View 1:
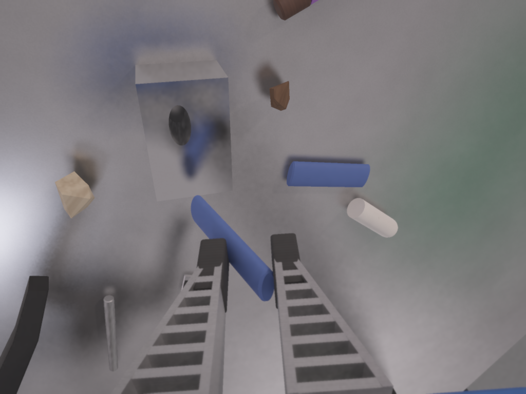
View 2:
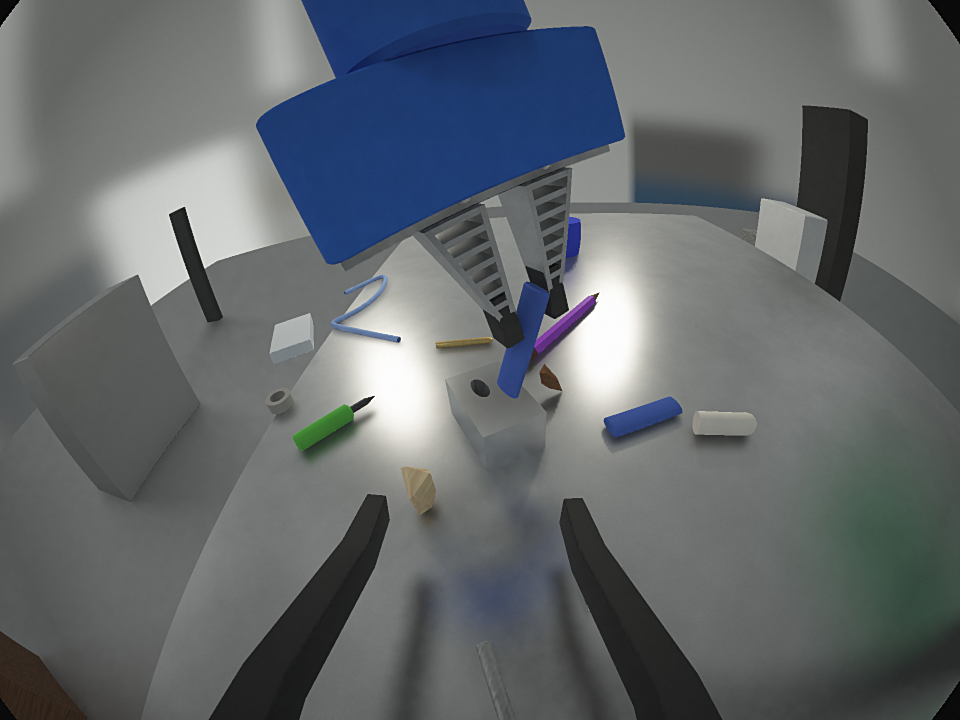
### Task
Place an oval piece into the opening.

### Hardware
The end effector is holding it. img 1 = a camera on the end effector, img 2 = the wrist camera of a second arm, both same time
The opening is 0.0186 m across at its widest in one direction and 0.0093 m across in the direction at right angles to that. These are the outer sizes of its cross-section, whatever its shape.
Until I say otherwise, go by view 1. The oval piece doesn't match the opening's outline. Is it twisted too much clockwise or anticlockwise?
anticlockwise
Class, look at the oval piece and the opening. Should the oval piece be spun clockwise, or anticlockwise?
clockwise
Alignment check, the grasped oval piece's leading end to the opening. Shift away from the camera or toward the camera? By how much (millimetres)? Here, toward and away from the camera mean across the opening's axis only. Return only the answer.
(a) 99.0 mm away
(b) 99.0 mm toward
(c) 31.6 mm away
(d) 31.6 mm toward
d
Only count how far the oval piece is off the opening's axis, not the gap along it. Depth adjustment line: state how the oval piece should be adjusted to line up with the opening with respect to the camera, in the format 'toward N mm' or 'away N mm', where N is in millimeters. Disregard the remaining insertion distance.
toward 31.6 mm
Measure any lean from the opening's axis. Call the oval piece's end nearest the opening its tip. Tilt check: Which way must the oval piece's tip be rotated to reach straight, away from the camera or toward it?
The tip must be rotated 4° away from the camera.
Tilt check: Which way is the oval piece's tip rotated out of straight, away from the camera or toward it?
The tip is rotated 4° toward the camera.
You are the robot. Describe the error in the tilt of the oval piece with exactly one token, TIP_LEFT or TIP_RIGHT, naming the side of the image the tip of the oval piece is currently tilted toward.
TIP_LEFT
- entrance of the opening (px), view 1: x=180, y=126
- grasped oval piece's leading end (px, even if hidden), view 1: x=197, y=209
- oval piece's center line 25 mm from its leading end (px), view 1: x=226, y=241
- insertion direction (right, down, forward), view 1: [-0.27, -0.55, 0.79]
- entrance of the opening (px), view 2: x=480, y=388
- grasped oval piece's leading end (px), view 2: x=506, y=390
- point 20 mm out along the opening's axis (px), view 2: x=476, y=359
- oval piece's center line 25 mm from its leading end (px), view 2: x=520, y=344
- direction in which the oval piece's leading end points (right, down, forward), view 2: [-0.21, 0.87, 0.46]
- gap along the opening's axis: 19.1 mm
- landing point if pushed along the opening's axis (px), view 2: x=508, y=418
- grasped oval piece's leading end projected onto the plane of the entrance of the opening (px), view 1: x=192, y=186
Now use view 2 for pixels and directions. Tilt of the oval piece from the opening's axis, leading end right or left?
left
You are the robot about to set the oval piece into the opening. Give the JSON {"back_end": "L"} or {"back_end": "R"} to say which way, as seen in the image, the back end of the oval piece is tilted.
{"back_end": "R"}
